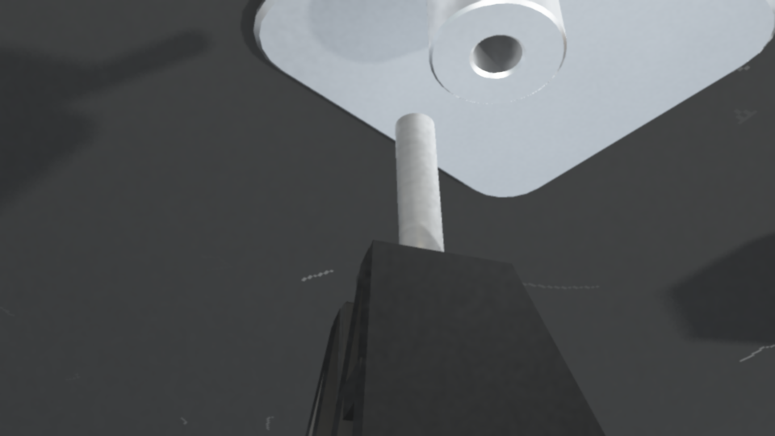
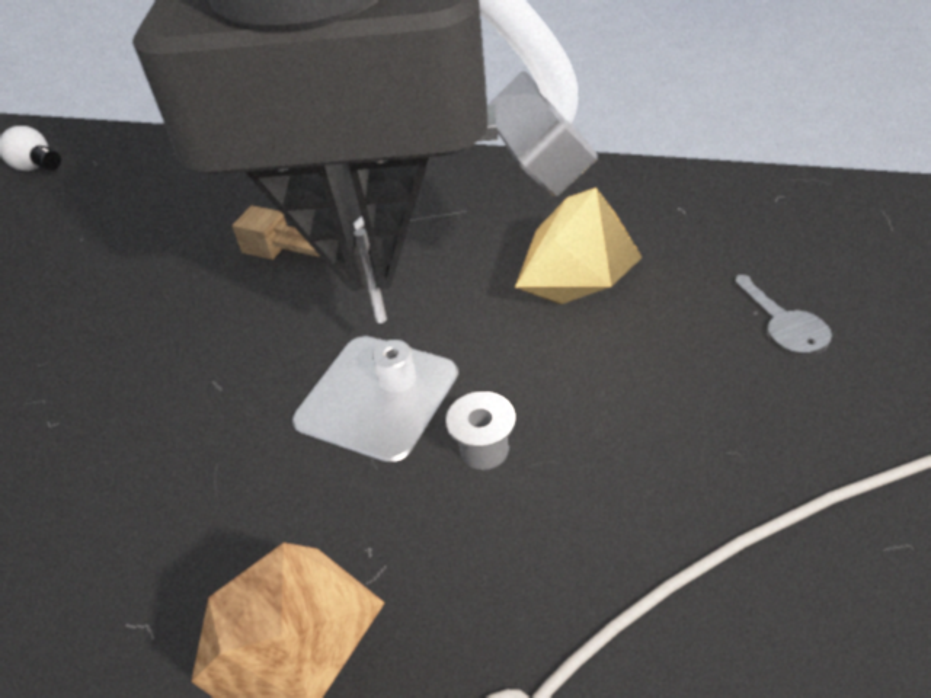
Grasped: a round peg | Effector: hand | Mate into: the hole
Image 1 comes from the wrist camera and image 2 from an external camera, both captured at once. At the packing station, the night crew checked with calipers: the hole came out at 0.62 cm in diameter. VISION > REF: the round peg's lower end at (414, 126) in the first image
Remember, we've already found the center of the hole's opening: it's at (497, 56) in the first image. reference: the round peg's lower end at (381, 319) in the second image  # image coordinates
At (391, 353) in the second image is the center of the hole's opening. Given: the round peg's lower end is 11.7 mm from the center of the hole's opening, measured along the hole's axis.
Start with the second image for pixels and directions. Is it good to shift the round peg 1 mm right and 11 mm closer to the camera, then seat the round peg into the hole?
Yes. It's already straight, so go ahead.

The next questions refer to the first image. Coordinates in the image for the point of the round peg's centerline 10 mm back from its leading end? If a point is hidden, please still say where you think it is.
(418, 194)

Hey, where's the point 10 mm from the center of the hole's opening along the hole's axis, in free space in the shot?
(504, 114)

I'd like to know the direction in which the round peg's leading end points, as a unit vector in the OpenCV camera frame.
[-0.03, -0.81, 0.59]

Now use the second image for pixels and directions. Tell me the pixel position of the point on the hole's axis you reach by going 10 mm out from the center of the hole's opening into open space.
(387, 337)

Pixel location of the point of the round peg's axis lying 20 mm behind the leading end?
(373, 285)

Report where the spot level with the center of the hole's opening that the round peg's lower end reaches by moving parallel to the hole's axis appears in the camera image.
(385, 337)

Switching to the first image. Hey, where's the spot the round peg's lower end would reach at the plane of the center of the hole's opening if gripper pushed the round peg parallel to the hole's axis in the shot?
(413, 59)

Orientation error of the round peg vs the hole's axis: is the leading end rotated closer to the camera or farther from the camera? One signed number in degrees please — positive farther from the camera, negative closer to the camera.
-1
